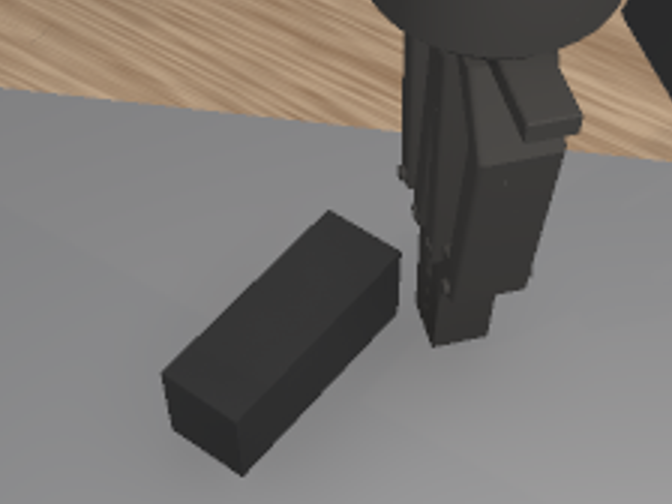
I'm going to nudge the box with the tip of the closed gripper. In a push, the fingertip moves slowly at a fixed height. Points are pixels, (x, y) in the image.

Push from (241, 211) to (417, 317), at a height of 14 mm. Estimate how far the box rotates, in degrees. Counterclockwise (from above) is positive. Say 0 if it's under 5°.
-54

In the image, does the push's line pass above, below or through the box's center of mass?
Above it

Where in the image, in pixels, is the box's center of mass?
(286, 340)
